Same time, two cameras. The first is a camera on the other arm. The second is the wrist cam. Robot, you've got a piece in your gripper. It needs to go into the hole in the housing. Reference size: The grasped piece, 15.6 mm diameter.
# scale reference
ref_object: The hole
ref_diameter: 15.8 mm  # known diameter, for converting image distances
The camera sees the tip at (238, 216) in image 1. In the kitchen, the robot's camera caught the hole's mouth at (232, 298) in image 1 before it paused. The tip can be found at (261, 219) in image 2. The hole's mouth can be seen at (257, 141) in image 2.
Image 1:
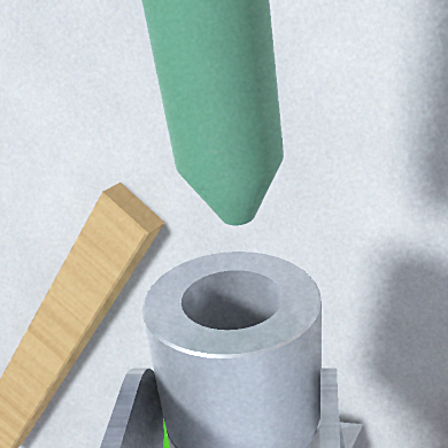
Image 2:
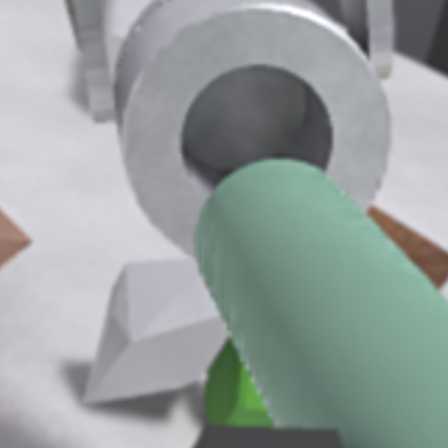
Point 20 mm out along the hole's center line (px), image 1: (219, 180)
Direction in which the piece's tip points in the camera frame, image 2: [-0.09, -0.30, 0.95]
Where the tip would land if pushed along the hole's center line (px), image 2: (250, 194)
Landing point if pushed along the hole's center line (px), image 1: (243, 279)
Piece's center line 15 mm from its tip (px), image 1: (223, 119)
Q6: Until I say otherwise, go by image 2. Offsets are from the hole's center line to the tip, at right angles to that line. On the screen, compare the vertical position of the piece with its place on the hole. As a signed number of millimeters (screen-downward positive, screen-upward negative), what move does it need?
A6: -6 mm
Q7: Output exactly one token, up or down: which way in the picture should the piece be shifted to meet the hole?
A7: up
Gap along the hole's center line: 0.011 m
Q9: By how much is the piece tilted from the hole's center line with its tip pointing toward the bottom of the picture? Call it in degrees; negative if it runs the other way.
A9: 0.8
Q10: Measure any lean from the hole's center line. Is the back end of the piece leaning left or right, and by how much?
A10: Right, 2.9°
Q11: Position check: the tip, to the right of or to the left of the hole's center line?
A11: Left
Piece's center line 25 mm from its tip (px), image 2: (305, 283)
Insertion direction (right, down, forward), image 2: [-0.04, -0.31, 0.95]
